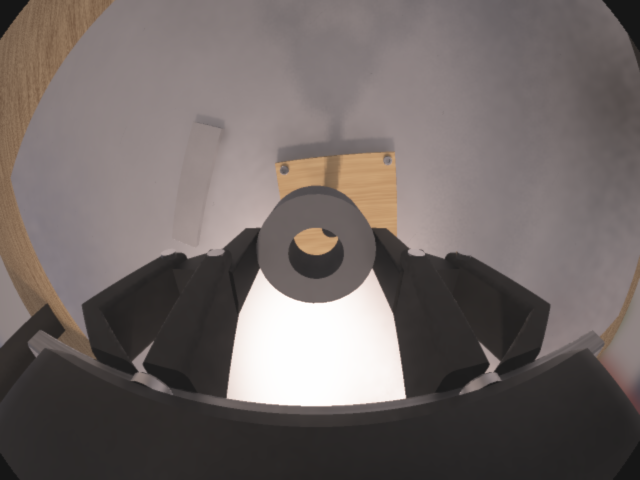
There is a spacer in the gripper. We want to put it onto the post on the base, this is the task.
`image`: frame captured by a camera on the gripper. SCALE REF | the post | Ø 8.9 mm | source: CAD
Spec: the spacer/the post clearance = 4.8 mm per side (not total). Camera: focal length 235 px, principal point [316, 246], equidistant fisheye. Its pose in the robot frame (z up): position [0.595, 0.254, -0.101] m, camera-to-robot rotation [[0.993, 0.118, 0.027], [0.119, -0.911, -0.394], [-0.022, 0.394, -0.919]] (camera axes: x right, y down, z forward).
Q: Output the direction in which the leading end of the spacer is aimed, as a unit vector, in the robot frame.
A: [-0.02, -0.01, -1.00]

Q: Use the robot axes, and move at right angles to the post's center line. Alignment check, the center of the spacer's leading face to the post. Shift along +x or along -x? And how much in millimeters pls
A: +x, 6.6 mm

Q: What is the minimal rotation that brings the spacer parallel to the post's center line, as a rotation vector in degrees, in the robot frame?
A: [1, -1, 0]
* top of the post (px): [331, 228]
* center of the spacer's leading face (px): [316, 234]
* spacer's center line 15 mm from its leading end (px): [316, 248]
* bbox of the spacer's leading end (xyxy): [267, 185, 364, 276]
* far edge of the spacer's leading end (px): [318, 276]
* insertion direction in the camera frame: [0.02, -0.39, 0.92]
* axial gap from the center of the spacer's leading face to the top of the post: 6.4 mm
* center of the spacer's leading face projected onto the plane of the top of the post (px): [316, 229]
